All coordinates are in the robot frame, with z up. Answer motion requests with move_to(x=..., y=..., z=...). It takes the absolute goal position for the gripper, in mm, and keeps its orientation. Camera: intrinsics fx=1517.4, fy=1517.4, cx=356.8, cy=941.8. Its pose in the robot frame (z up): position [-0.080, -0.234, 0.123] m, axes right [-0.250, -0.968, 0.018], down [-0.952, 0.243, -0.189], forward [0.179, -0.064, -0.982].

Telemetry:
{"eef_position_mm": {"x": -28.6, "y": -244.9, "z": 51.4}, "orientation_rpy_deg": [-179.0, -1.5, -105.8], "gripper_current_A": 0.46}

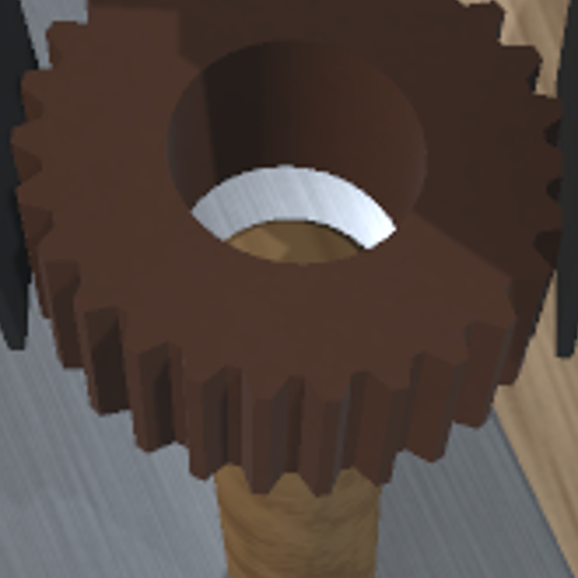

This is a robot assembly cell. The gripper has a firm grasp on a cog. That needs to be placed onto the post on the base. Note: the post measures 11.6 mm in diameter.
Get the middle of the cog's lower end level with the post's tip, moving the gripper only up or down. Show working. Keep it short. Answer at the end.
Now at {"x": -28.6, "y": -244.9, "z": 51.4}
Move by {"x": 0.0, "y": 0.0, "z": -1.1}
x: -28.6 + 0.0 = -28.6
y: -244.9 + 0.0 = -244.9
z: 51.4 - 1.1 = 50.3
Answer: move_to(x=-28.6, y=-244.9, z=50.3)
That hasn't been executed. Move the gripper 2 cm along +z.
move_to(x=-28.6, y=-244.9, z=71.4)
